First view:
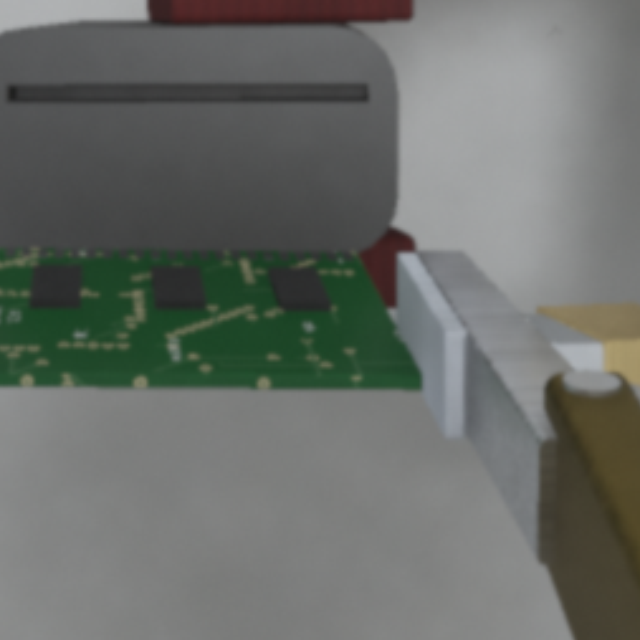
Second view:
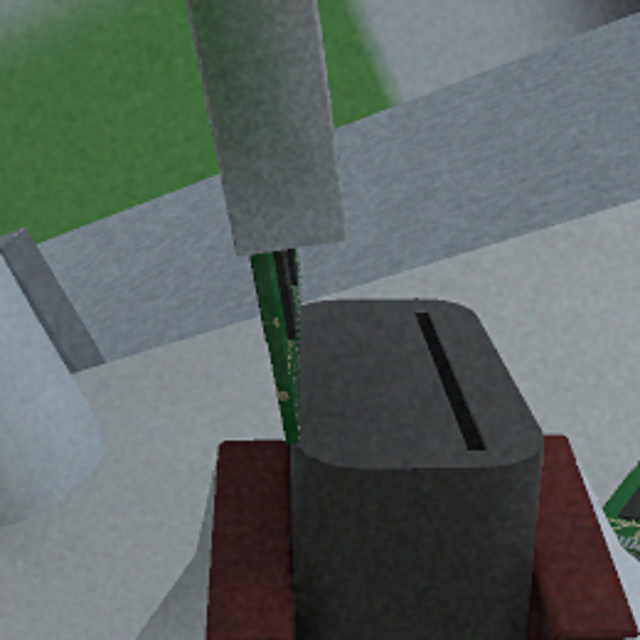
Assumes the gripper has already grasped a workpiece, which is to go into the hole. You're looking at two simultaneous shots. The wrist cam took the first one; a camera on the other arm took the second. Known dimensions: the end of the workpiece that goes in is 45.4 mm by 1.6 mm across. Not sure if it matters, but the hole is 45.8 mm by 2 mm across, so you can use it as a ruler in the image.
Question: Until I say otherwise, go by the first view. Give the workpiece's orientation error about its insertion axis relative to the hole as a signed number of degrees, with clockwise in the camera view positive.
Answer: 2°

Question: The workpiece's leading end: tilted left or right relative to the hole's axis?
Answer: left

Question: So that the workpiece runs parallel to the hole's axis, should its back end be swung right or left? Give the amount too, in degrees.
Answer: left, 7 deg

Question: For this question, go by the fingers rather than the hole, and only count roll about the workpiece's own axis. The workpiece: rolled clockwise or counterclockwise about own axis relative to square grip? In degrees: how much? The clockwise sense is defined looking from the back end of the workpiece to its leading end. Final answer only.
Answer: clockwise, 2 deg

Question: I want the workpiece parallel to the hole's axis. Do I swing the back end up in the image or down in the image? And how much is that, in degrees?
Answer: up, 8 deg

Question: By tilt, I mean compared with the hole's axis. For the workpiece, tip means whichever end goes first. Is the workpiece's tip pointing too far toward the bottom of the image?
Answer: No

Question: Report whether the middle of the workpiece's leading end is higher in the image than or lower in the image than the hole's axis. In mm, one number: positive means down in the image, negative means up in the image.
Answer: 20

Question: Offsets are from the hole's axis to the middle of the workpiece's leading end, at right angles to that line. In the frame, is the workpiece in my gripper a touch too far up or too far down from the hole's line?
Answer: down
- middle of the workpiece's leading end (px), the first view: [176, 255]
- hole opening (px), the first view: [185, 93]
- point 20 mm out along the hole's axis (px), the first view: [173, 103]
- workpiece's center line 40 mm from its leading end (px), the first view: [196, 373]
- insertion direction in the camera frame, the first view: [0.10, -0.01, 1.00]
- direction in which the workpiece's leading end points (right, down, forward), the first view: [-0.03, -0.15, 0.99]
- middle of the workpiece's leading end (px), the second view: [295, 345]
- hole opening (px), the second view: [444, 368]
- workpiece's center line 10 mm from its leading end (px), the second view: [283, 279]
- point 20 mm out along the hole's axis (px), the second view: [451, 225]
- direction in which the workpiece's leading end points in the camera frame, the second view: [0.14, 0.87, 0.47]
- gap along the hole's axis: 3 mm
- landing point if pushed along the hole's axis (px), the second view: [295, 367]
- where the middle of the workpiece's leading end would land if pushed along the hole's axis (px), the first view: [178, 251]

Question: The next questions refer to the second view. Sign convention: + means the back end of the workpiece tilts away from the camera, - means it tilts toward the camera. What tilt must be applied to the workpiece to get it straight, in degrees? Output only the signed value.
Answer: +8

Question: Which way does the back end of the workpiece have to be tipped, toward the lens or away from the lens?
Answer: Away from the lens

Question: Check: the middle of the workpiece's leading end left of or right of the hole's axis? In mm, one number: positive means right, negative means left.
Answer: -20
